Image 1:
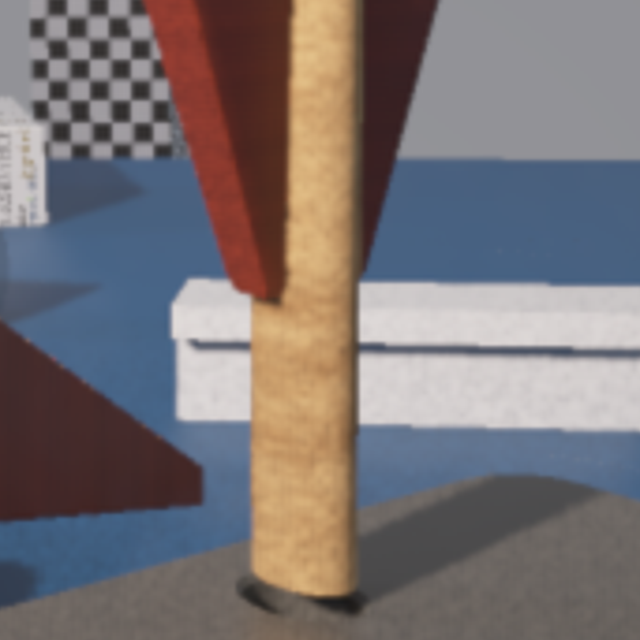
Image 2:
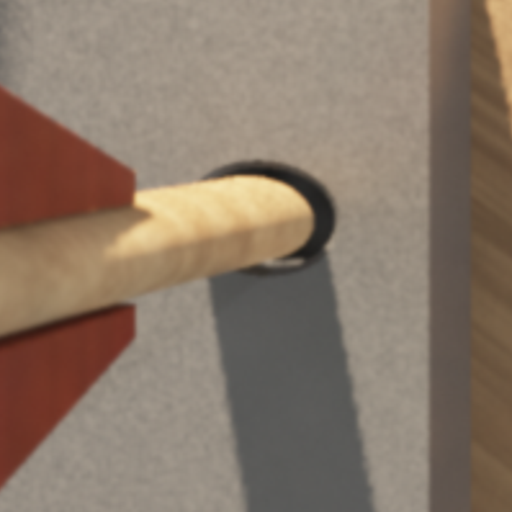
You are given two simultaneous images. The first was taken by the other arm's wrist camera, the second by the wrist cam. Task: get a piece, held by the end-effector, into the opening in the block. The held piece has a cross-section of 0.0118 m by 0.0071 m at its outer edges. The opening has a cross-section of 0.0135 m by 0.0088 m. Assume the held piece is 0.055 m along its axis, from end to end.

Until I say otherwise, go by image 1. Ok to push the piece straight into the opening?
Yes. It's lined up and straight, so guide it straight in.
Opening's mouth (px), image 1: [302, 595]
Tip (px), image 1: [303, 575]
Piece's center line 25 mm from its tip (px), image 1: [304, 307]
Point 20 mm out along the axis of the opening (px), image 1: [303, 384]
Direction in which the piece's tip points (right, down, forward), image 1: [0.01, 0.96, 0.27]
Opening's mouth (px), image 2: [260, 218]
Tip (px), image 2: [248, 219]
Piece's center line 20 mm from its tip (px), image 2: [142, 241]
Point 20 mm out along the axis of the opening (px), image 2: [157, 240]
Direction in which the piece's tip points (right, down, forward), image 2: [0.45, 0.00, 0.89]
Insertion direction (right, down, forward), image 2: [0.45, 0.00, 0.89]
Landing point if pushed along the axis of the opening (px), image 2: [258, 217]
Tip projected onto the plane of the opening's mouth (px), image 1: [303, 596]
